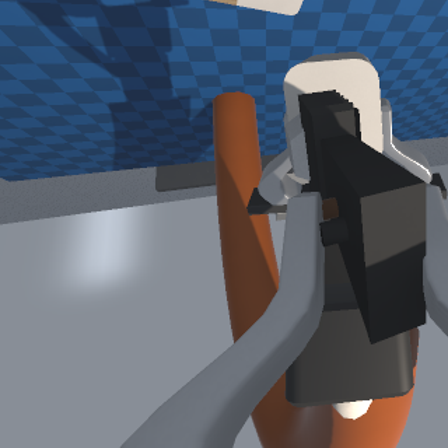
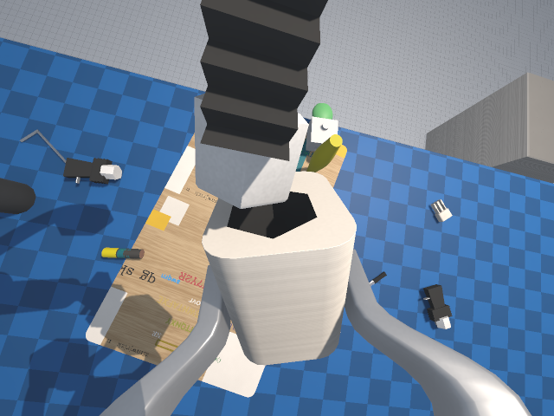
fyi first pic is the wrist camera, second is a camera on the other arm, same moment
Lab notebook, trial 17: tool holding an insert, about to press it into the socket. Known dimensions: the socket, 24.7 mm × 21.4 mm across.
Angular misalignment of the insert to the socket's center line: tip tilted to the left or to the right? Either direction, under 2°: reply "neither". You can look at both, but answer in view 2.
left
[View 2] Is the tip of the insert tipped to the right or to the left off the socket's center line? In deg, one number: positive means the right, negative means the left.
-16.8
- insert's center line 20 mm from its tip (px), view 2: [258, 88]
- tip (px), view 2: [245, 184]
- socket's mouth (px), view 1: [331, 127]
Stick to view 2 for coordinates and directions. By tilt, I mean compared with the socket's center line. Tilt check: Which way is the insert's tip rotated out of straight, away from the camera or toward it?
The tip is rotated 4.9° away from the camera.
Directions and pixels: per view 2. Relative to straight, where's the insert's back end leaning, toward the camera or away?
It's leaning toward the camera.
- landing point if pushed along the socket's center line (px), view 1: [316, 128]
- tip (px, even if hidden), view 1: [314, 135]
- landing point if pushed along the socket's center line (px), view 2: [250, 210]
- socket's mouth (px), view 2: [271, 208]
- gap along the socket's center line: 7.6 mm
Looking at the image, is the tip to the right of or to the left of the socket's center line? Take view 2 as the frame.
left
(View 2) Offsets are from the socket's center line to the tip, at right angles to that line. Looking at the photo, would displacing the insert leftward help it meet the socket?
No
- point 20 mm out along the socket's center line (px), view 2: [261, 126]
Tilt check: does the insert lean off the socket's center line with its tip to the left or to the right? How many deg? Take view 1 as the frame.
17.2° left
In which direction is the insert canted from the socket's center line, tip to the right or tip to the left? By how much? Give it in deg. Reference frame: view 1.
17.2° left
